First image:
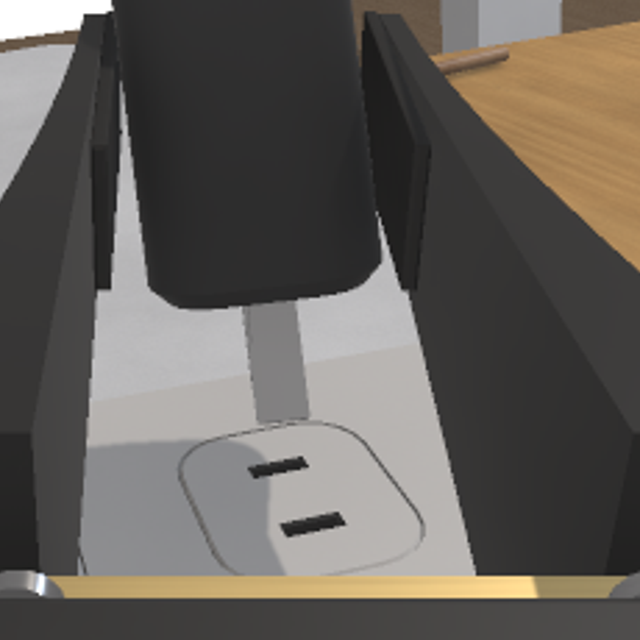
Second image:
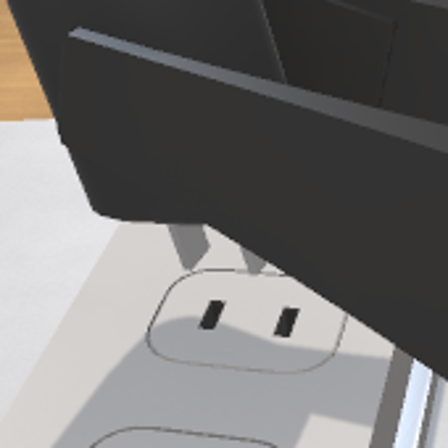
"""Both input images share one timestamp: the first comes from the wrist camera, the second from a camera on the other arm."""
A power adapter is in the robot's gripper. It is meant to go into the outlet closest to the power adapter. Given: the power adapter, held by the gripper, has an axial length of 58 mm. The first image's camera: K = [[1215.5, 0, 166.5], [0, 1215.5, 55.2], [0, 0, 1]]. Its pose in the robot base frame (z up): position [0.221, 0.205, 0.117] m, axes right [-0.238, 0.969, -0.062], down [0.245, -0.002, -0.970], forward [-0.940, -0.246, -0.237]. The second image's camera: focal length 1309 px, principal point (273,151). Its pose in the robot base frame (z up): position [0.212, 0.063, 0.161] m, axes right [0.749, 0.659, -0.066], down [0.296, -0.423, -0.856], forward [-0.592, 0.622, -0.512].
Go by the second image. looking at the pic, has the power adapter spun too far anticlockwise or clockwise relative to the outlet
clockwise

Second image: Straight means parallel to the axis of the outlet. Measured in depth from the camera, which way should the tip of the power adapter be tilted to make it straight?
Away from the camera

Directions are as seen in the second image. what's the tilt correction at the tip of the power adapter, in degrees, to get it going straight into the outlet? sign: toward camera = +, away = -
-3°

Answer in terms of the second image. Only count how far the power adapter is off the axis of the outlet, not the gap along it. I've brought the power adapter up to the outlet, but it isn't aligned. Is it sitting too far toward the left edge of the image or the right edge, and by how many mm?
The left edge, 2.2 mm

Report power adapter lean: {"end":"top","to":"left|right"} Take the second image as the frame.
{"end":"top","to":"left"}

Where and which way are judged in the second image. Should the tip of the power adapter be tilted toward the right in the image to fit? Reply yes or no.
no
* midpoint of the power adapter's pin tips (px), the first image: (280,403)
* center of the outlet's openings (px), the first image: (294,494)
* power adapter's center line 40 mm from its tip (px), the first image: (239,83)
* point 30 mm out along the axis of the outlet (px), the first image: (285,271)
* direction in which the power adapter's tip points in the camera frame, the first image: [0.13, 0.99, 0.03]
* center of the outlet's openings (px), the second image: (249,318)
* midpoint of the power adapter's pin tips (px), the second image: (230,262)
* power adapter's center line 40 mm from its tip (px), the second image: (151,43)
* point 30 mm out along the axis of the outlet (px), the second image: (234,163)
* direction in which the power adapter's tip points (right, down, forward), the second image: [0.27, 0.84, 0.46]
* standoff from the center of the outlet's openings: 11.6 mm
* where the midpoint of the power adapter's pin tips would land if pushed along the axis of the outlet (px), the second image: (236,319)
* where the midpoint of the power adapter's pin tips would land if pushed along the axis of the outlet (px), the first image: (283,486)

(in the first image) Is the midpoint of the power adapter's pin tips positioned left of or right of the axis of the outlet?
left

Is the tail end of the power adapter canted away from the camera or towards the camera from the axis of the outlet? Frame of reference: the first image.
away

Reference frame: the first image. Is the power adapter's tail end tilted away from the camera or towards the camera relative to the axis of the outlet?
away
